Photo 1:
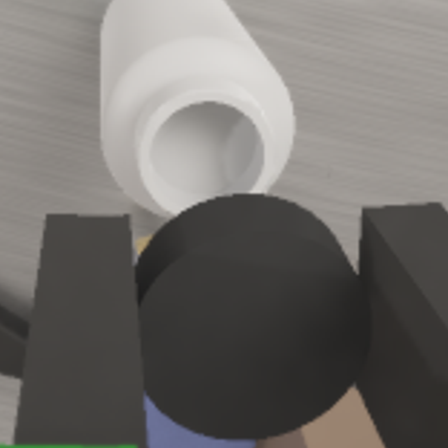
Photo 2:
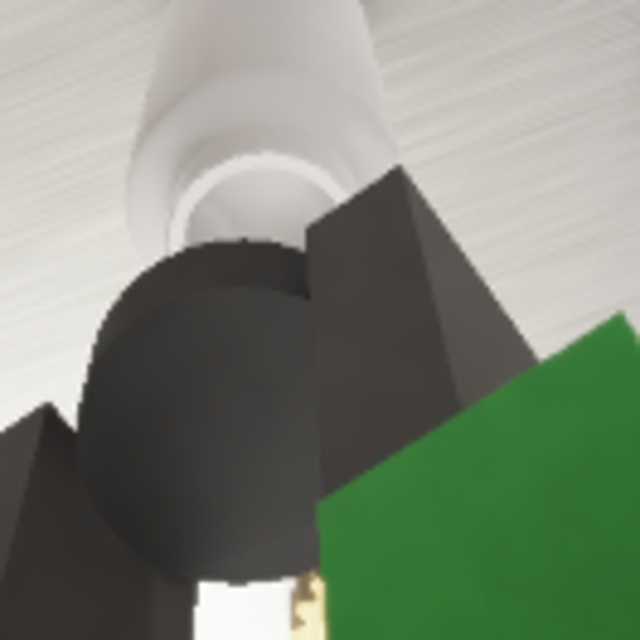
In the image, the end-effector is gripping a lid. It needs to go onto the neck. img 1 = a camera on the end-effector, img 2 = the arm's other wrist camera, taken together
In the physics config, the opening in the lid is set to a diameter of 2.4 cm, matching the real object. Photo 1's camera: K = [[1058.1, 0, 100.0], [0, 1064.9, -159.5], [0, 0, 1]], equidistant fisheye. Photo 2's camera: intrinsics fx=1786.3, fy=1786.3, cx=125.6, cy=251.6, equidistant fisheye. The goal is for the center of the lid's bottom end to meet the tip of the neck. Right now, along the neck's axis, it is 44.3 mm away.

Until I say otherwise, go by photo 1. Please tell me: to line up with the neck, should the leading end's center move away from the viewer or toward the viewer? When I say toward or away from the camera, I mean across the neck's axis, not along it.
Toward
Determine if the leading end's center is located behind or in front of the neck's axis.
Behind
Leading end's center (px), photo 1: [240, 295]
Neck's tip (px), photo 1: [207, 157]
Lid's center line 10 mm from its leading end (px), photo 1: [250, 332]
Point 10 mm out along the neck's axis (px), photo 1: [213, 177]
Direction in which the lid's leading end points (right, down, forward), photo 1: [0.00, -0.02, 1.00]
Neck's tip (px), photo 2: [266, 247]
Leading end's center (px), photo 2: [242, 383]
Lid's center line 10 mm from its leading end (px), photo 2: [239, 431]
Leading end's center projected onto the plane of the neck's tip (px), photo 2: [247, 219]
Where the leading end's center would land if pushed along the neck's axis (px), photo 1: [205, 180]
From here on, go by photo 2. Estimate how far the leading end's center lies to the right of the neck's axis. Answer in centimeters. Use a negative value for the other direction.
-0.2
